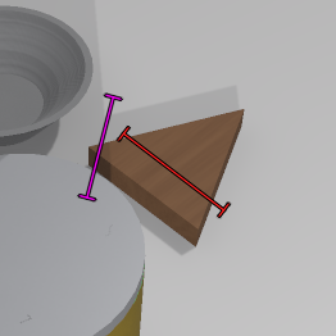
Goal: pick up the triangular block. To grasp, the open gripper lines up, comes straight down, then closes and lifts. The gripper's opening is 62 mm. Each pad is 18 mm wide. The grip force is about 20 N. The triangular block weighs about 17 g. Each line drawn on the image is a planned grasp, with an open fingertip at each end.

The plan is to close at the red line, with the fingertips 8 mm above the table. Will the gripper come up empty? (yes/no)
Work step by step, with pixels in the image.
Open fingertips: (123, 133) and (223, 210)
Way in: clear.
The fingers overlap it by 4 mm from their tips.
Width at the pads: 54 mm
Once gripped, the pads press on it about 25° from head-on.
Weight: about 17 g
Center of mass: (176, 168), 4 mm horizontally from the middle of where it's gripped
The pads can hold that.
Answer: no
